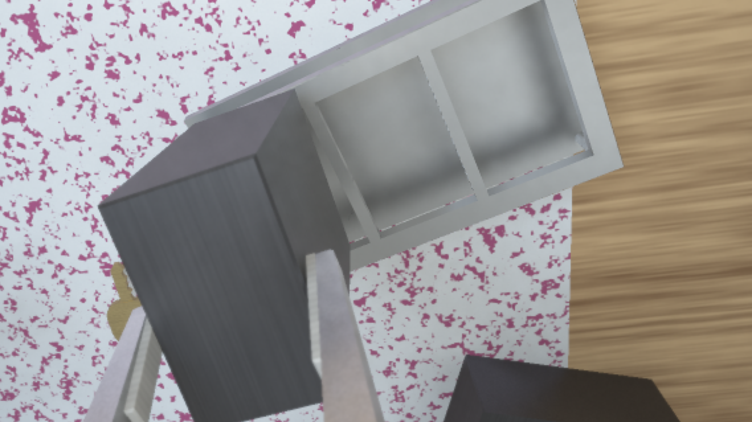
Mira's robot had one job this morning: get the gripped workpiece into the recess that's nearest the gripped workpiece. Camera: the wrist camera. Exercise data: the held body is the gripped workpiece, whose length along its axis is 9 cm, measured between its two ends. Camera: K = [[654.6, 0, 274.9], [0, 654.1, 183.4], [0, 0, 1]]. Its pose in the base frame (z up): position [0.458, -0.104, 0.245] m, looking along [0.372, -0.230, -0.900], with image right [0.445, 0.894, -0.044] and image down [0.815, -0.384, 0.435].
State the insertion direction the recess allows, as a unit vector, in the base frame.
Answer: [0.00, 0.00, -1.00]
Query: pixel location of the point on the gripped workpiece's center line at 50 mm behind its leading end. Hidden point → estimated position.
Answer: (252,237)
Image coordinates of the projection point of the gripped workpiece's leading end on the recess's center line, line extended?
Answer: (290,216)
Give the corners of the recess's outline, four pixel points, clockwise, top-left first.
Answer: (207,151), (302,108), (370,242), (281,277)
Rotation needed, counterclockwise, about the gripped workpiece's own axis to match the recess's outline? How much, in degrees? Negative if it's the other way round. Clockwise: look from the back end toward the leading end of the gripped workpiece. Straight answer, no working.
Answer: 6
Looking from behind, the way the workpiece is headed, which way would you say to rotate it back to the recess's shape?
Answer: Counterclockwise.
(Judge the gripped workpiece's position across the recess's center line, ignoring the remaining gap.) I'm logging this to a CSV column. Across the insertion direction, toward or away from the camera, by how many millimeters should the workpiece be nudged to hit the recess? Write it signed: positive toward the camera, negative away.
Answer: -11.9
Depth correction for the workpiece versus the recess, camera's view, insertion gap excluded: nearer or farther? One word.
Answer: farther
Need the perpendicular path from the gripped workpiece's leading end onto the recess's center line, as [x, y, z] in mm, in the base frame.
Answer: [13.6, -0.3, 0.0]
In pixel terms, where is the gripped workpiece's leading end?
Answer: (273,185)
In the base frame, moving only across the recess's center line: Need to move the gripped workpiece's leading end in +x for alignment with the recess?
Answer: yes
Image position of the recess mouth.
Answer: (291,198)
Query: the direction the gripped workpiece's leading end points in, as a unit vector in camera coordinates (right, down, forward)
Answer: [0.12, -0.28, 0.95]
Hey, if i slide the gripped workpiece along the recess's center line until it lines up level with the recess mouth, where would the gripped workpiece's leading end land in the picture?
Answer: (275,167)
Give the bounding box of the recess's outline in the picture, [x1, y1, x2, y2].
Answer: [207, 108, 370, 277]
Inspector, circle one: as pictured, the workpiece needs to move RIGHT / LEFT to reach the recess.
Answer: Right
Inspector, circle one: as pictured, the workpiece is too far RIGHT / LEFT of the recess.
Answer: Left
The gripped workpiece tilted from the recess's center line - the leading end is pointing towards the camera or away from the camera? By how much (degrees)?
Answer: away, 9°
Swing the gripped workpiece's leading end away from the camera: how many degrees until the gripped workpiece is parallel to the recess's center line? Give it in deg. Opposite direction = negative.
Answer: -9
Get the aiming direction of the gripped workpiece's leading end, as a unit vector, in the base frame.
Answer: [0.17, -0.01, -0.98]
